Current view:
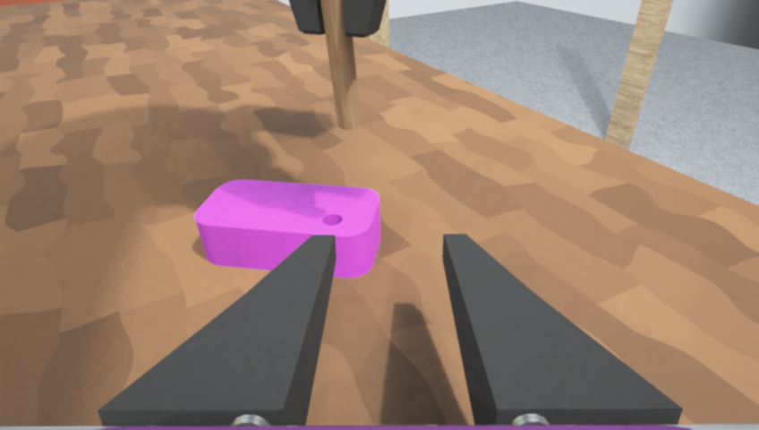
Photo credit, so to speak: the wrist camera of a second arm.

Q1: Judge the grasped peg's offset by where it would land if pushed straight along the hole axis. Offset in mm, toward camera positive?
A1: 9.0 mm

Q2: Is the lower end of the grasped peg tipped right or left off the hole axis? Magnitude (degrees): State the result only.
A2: Right, 3°

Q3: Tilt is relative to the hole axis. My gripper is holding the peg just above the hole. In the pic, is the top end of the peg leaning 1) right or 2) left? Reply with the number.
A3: 2

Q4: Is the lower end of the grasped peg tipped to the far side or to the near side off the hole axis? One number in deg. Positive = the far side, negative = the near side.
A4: 6

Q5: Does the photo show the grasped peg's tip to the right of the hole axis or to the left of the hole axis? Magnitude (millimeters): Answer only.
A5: Right, 7.8 mm

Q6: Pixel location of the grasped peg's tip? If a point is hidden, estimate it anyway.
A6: [349, 123]

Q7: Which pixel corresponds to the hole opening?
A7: [332, 219]

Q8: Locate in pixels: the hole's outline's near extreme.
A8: [332, 225]

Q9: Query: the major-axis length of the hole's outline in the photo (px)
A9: 20 px

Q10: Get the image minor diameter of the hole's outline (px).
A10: 11 px

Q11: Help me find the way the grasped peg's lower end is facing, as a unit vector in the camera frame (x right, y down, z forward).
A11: [0.05, 0.76, 0.65]

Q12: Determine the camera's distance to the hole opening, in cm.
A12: 16.1 cm

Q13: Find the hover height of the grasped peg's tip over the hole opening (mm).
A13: 38.5 mm

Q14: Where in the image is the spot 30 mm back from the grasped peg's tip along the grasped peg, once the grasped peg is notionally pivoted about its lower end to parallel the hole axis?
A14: [341, 10]

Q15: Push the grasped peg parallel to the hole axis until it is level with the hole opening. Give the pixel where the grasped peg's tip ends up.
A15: [357, 232]
